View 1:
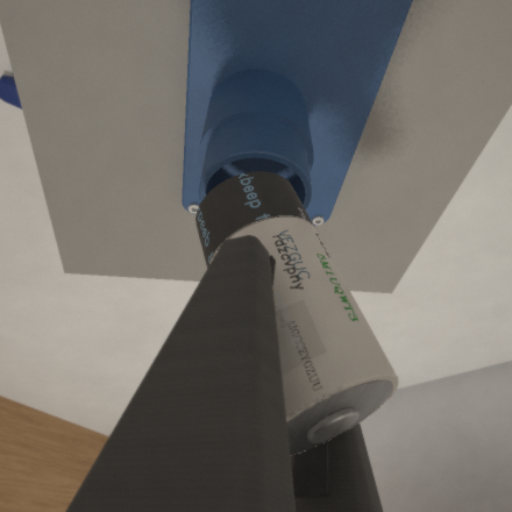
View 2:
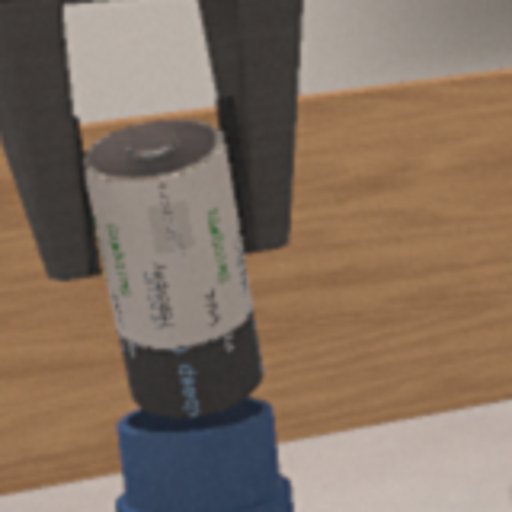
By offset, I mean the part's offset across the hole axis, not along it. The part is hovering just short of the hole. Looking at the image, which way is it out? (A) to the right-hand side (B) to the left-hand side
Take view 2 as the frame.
A

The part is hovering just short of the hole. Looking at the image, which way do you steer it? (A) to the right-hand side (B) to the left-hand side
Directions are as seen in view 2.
B

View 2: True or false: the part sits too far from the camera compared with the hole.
True

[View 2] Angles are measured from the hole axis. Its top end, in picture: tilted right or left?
left

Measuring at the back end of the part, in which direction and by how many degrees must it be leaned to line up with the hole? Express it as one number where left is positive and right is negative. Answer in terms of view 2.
-4°

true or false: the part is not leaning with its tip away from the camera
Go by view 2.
false

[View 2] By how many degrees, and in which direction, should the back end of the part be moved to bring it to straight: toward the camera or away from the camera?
18°, away from the camera

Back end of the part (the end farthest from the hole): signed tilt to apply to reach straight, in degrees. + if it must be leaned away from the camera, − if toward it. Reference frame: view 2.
18°
